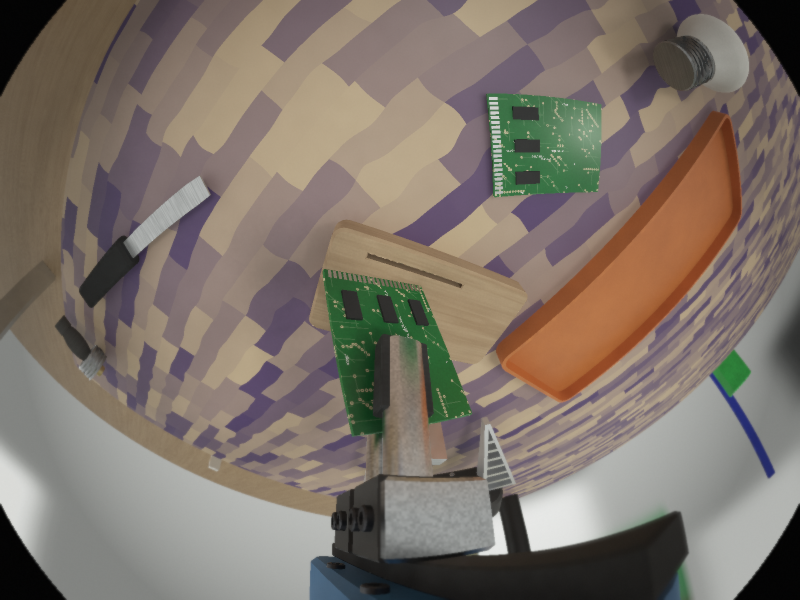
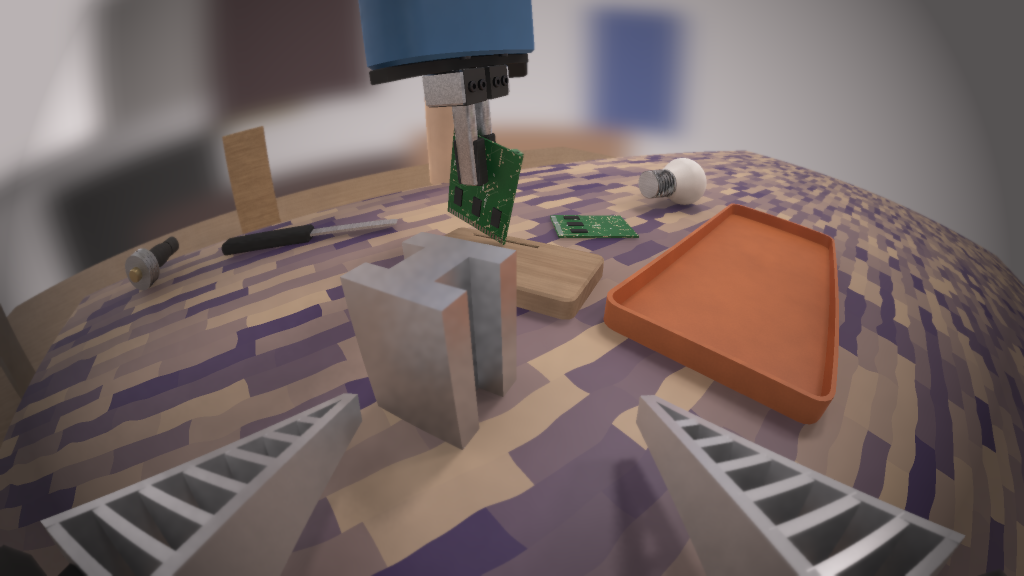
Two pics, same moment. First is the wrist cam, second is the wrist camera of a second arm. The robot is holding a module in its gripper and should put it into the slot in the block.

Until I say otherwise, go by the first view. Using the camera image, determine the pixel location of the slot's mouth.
x=417, y=272

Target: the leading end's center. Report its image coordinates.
x=375, y=278

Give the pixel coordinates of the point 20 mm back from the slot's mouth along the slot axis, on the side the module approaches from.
x=424, y=299

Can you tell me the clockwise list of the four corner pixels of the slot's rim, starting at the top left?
x=368, y=253, x=463, y=285, x=460, y=288, x=366, y=258

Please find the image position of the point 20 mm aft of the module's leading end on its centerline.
x=388, y=320

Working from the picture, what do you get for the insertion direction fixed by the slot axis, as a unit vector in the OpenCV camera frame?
[-0.07, -0.59, 0.81]

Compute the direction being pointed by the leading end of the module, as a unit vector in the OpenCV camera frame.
[-0.27, -0.78, 0.57]

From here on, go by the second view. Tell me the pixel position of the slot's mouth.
x=503, y=240

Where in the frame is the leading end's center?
x=475, y=227

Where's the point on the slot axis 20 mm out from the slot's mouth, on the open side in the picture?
x=503, y=208

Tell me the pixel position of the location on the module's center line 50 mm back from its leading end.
x=485, y=153

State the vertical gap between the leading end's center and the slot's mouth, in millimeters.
7.2 mm

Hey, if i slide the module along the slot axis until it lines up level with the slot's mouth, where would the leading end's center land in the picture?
x=475, y=238

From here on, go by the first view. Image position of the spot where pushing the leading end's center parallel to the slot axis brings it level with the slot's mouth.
x=375, y=269

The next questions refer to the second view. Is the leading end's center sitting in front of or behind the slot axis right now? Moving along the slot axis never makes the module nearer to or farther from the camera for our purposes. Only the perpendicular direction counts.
Behind

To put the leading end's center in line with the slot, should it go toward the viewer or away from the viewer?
Toward

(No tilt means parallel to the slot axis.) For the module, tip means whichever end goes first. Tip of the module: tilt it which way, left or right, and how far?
8.5° to the right

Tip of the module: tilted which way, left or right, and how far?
8.5° to the left

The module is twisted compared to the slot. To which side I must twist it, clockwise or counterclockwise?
Counterclockwise

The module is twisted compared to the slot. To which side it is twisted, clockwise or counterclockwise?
Clockwise

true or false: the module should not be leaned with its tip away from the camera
true

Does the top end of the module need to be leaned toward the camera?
No

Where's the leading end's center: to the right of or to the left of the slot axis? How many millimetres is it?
Left, 16.8 mm

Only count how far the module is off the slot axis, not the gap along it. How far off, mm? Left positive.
16.8 mm

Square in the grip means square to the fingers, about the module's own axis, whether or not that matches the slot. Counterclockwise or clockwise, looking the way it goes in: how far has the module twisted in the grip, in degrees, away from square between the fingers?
clockwise, 5.7 degrees

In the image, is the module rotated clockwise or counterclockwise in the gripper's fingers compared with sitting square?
clockwise

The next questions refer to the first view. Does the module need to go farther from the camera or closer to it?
Farther from the camera, by 3.6 mm.

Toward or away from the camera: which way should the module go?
Away from the camera

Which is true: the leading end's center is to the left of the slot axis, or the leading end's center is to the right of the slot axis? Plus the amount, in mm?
Left, 17.2 mm
